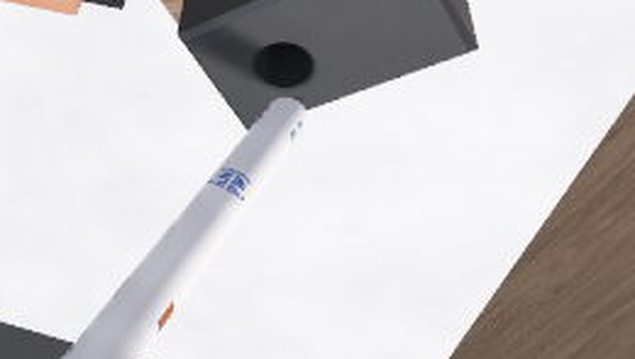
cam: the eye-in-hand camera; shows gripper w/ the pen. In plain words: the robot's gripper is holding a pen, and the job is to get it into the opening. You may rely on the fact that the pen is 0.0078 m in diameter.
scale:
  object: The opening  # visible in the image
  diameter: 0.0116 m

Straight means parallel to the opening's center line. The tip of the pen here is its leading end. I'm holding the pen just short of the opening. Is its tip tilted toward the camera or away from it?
Away from the camera.

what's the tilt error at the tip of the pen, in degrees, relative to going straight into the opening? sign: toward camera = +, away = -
-15°
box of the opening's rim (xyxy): [254, 44, 313, 90]
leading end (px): (302, 97)

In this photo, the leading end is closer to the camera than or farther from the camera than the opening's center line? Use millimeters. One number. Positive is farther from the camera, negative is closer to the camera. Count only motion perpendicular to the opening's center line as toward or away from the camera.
4.3

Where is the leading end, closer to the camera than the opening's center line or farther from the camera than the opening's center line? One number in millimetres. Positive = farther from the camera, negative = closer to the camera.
4.3

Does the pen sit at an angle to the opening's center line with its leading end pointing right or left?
right

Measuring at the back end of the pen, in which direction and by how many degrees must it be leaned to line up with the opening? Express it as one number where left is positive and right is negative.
-16°
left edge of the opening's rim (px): (254, 66)
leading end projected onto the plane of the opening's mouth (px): (302, 85)
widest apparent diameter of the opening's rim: 59 px
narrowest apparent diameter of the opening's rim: 45 px
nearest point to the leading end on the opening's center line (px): (282, 79)
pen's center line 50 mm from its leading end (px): (209, 218)
